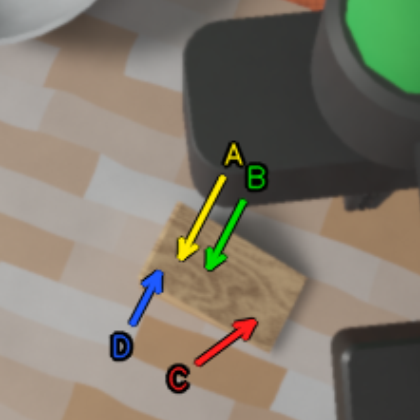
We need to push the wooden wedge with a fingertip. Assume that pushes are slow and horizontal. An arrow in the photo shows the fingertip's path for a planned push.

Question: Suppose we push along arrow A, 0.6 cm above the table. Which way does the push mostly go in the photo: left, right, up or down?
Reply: down

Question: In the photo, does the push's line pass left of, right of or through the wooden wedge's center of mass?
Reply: Left of it

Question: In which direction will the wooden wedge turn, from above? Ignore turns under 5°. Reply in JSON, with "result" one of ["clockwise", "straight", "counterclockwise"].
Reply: {"result": "counterclockwise"}
